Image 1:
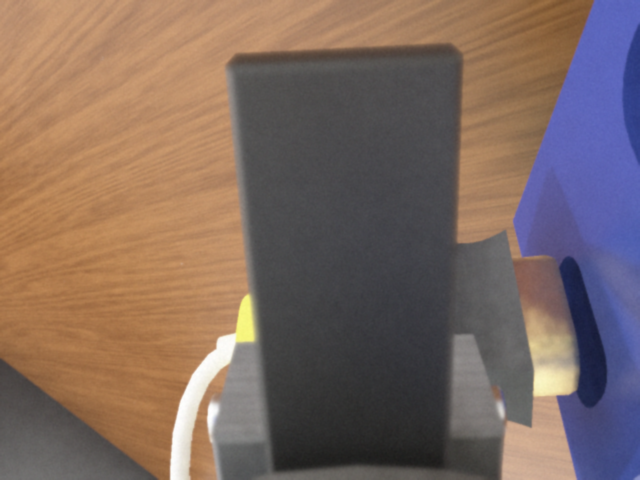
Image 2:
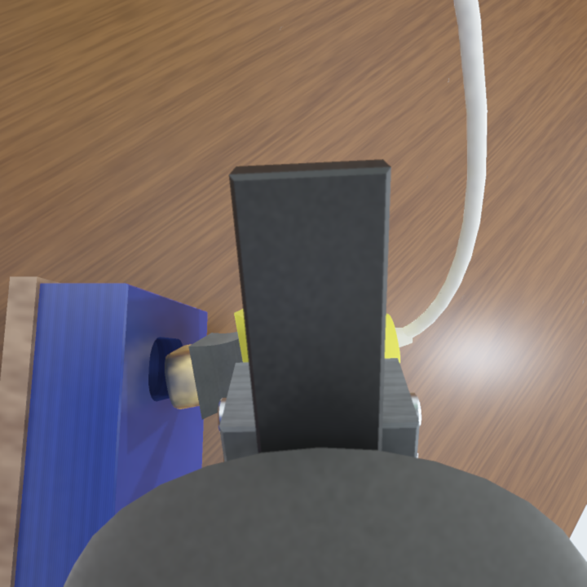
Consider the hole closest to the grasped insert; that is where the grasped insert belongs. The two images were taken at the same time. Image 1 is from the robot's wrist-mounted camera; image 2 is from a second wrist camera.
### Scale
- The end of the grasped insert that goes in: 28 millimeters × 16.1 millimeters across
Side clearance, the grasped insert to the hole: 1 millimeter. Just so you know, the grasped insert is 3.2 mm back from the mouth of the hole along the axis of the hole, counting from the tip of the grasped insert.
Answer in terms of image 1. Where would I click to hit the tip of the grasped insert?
(563, 321)
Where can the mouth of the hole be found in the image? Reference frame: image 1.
(577, 330)
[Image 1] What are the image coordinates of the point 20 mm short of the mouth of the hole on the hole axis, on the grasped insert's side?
(476, 334)
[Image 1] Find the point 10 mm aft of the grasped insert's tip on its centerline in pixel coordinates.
(511, 325)
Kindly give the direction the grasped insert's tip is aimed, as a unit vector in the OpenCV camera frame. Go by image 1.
[0.98, -0.10, -0.17]
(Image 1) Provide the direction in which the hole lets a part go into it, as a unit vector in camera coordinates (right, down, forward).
[1.00, -0.04, 0.01]
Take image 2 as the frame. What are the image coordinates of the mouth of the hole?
(168, 368)
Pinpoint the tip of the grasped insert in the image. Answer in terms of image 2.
(179, 376)
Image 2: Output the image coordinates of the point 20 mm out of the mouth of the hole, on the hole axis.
(234, 369)
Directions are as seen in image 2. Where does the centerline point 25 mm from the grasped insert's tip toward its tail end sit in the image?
(261, 361)
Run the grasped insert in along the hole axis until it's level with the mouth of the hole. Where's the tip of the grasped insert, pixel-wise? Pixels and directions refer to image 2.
(168, 375)
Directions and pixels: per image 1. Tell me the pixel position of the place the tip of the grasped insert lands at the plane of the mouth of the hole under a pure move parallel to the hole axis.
(580, 321)
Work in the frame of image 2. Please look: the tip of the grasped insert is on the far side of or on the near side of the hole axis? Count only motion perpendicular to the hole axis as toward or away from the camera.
Far side
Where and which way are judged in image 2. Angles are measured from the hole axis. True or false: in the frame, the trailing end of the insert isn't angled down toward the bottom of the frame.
True
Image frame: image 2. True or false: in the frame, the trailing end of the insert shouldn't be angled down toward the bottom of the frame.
False
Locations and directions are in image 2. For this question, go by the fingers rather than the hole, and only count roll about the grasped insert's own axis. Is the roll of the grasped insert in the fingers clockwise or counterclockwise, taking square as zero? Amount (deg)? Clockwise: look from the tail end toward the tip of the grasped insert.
23° clockwise
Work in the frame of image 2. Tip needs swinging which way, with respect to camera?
Away from the camera.
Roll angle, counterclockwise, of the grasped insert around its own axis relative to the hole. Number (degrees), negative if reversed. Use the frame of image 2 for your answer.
+9
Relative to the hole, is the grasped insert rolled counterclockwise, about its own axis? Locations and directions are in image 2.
Yes
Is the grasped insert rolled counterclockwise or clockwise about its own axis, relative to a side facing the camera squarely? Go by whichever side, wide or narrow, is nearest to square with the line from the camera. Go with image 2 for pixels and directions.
Counterclockwise
